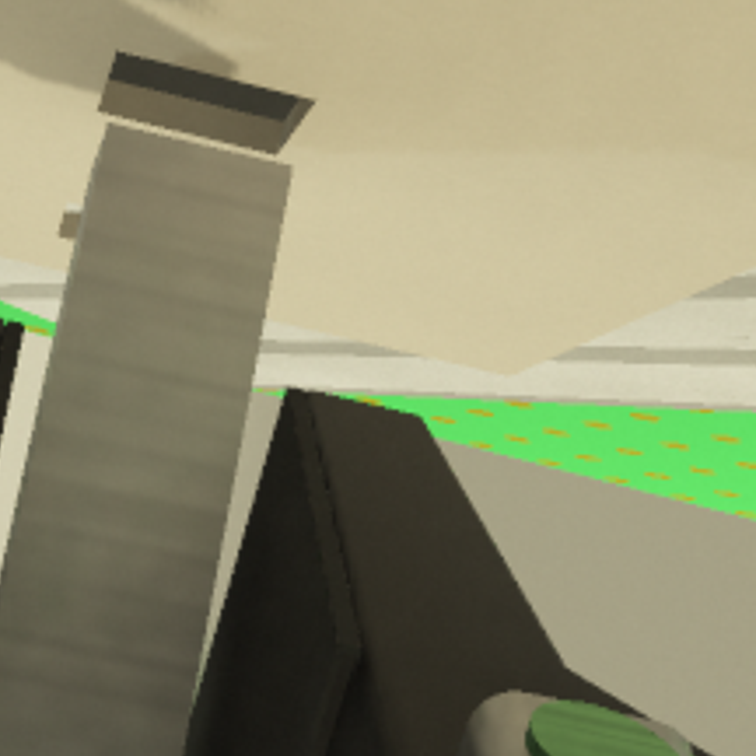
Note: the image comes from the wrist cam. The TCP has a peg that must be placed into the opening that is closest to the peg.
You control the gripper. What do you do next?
It's lined up and straight, so push it straight in.
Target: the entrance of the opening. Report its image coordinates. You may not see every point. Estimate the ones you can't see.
(201, 106)
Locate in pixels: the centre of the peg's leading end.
(187, 169)
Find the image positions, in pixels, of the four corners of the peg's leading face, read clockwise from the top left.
(107, 122), (293, 166), (258, 211), (90, 172)
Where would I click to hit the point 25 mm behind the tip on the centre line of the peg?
(76, 704)
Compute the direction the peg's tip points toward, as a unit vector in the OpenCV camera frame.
[0.19, -0.94, 0.30]
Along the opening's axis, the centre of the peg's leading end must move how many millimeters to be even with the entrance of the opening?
3.2 mm
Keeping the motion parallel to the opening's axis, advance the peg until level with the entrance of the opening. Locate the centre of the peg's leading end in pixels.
(200, 107)
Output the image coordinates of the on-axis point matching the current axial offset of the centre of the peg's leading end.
(188, 168)
